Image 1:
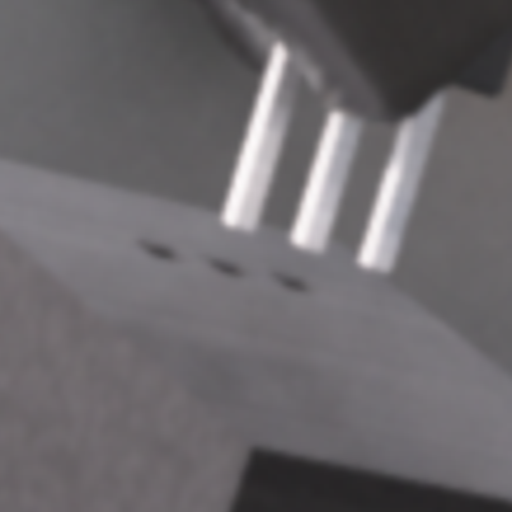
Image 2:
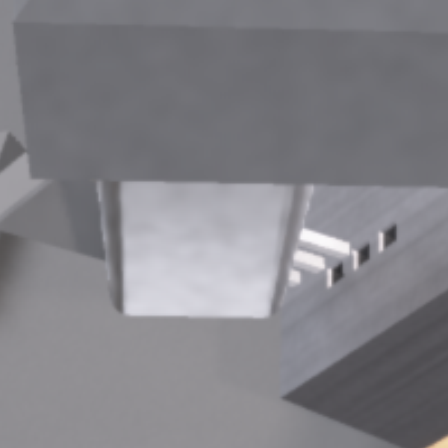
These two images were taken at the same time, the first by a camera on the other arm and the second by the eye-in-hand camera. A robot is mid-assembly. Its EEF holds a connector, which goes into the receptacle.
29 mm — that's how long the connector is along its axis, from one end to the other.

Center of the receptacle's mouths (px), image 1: x=230, y=267
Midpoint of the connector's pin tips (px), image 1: x=307, y=247
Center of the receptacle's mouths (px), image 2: x=361, y=254
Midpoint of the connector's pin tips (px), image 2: x=320, y=265
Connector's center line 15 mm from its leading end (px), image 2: x=175, y=221
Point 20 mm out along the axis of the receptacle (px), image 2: x=170, y=165
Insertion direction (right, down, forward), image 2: [0.80, 0.33, 0.50]
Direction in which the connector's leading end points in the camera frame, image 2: [0.82, 0.22, 0.53]
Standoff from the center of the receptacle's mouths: 1.7 mm
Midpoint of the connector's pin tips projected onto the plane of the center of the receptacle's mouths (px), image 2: x=335, y=272
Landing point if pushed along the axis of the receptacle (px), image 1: x=294, y=283
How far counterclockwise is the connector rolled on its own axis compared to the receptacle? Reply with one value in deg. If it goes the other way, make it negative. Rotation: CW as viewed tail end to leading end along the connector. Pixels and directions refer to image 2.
-7
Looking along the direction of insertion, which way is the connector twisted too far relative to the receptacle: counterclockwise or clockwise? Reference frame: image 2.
clockwise
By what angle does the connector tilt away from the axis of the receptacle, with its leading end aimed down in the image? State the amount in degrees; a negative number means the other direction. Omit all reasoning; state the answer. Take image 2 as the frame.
-6
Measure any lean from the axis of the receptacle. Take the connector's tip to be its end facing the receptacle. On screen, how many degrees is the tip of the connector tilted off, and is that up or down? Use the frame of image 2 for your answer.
6°, up
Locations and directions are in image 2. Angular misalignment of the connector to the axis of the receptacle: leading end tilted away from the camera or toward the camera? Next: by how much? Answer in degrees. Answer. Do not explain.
Away, 3°
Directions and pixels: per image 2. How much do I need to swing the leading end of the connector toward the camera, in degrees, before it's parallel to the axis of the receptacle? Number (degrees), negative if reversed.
+3
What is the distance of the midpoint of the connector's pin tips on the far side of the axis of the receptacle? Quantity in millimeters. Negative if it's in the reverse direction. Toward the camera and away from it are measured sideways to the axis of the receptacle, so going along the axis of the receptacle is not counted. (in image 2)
+2.6
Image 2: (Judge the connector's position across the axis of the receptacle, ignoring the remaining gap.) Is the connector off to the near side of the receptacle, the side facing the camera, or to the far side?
far
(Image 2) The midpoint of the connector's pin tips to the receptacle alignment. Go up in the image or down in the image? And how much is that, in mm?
Up, 2.3 mm
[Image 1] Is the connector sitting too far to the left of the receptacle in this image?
No
